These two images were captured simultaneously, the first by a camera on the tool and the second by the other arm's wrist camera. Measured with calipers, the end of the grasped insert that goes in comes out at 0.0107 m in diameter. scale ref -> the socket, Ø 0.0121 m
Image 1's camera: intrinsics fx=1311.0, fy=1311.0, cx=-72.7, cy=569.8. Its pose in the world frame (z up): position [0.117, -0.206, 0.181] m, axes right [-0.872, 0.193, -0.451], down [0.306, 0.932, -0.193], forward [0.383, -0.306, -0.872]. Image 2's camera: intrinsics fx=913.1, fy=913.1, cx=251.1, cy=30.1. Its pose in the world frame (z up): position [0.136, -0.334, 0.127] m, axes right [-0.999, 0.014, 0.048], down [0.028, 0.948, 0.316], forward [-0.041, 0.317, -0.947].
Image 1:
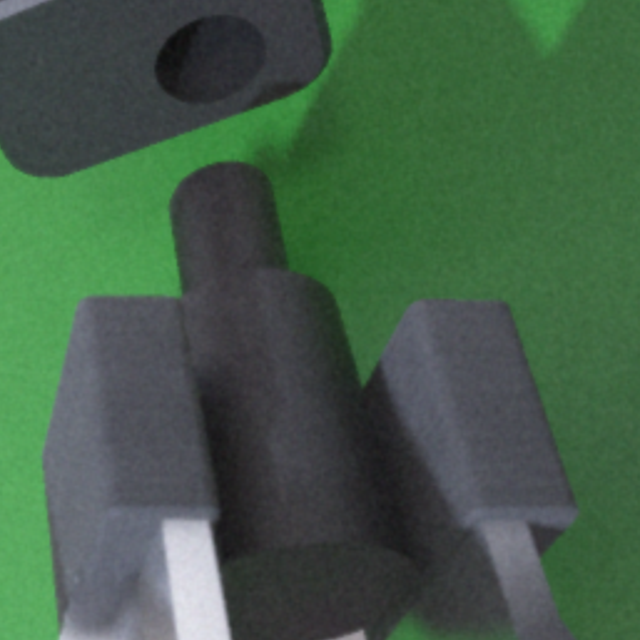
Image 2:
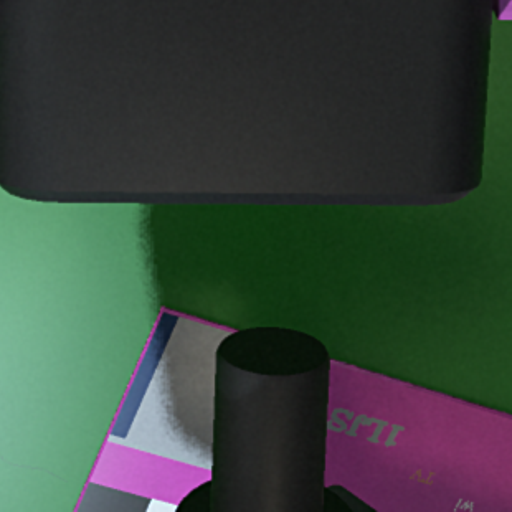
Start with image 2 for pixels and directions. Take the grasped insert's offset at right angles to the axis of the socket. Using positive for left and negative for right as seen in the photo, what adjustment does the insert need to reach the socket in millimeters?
-1.8 mm

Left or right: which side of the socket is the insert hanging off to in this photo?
left

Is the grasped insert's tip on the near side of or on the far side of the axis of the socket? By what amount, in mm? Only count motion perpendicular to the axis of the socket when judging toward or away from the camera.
far side, 0.3 mm

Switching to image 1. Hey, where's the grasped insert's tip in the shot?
[219, 196]

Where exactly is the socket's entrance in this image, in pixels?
[210, 60]

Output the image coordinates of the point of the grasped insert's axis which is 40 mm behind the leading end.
[280, 530]

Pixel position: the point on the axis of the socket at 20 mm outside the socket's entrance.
[236, 197]

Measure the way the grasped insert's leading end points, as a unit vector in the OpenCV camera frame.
[-0.03, -0.88, 0.47]

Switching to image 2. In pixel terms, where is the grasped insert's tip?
[273, 349]

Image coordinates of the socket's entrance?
[300, 155]

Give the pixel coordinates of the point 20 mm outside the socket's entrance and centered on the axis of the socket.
[291, 365]

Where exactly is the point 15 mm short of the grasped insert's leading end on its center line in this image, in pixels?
[266, 501]

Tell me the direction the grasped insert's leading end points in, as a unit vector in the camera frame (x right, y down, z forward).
[0.04, -0.99, -0.10]

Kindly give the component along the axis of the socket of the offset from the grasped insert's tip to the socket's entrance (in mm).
18.7 mm

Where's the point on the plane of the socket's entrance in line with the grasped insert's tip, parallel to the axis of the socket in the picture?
[281, 153]

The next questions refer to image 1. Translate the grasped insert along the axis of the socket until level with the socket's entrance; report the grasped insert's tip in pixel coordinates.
[196, 70]

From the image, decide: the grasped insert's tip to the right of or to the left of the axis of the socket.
left

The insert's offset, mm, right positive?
-1.6 mm

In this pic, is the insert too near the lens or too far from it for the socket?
Too far

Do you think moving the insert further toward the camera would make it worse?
No
